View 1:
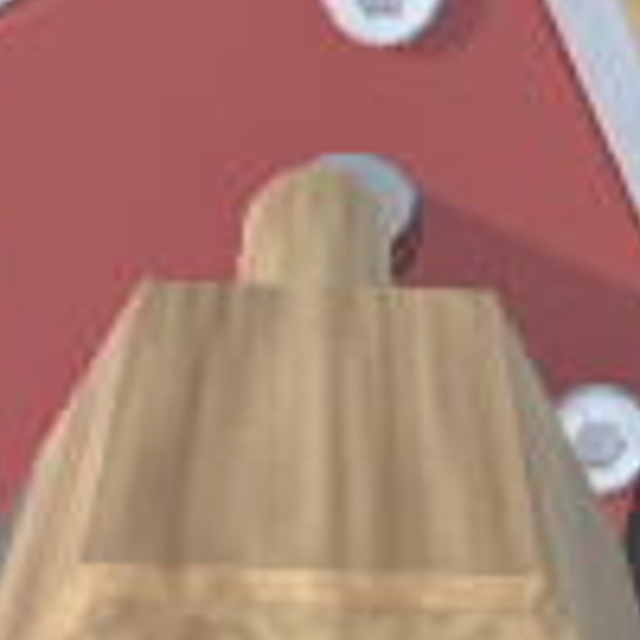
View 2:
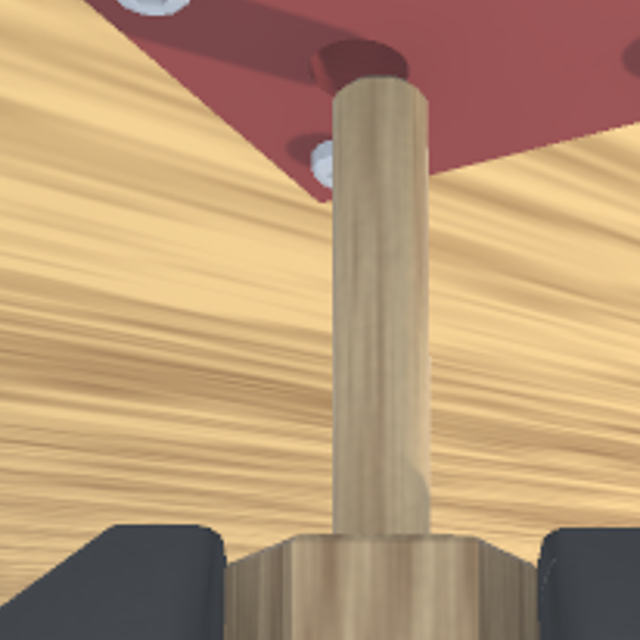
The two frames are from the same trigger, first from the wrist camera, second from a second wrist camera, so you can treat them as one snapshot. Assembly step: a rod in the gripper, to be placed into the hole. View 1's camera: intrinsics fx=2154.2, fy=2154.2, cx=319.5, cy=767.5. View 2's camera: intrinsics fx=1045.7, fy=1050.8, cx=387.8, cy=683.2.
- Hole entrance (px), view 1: (347,227)
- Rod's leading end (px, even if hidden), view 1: (316,233)
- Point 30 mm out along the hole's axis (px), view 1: (361,508)
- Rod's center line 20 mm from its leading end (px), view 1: (312,428)
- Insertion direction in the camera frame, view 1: [0.00, -0.50, 0.87]
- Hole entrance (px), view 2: (358,71)
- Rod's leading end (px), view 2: (379,99)
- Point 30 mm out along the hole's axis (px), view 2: (356,555)
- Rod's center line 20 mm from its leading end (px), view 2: (381,415)
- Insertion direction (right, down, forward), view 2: [0.00, -1.00, 0.03]
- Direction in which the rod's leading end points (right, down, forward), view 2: [0.00, -1.00, 0.08]
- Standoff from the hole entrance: 1.6 mm
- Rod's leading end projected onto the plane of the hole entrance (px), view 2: (379,73)
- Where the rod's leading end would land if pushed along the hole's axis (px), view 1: (316,222)
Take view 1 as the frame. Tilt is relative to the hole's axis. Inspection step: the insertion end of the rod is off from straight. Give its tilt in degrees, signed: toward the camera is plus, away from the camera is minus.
3°
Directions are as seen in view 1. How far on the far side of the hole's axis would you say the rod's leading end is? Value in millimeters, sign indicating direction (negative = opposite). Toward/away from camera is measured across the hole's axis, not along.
-0.3
